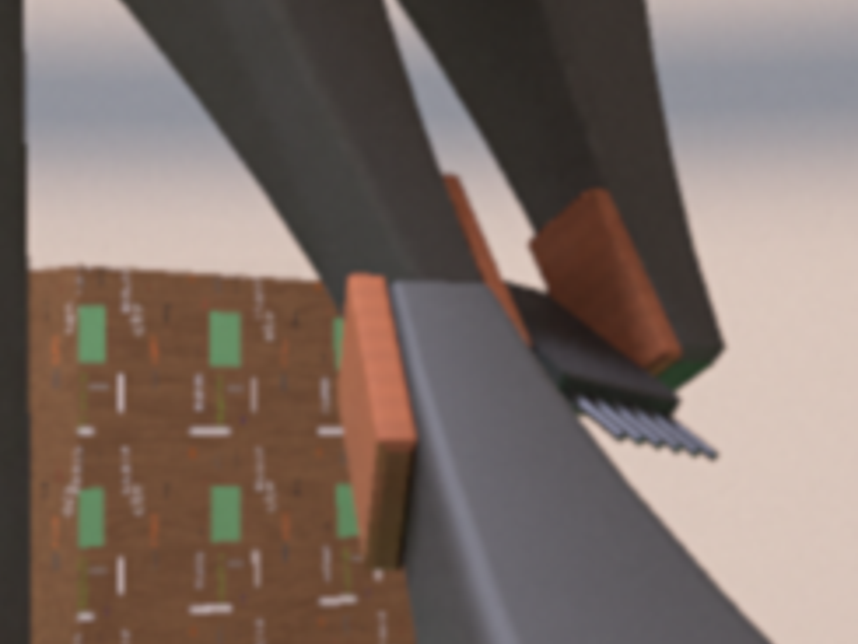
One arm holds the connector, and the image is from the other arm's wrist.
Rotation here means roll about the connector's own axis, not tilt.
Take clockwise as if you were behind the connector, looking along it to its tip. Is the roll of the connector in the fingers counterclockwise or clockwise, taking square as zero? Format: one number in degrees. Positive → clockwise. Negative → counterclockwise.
-9
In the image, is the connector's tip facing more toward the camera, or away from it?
Toward
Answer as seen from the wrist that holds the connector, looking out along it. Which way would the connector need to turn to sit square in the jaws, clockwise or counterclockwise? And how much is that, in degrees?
Clockwise, 9 degrees
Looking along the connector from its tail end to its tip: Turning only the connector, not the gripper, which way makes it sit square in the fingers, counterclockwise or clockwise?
Clockwise
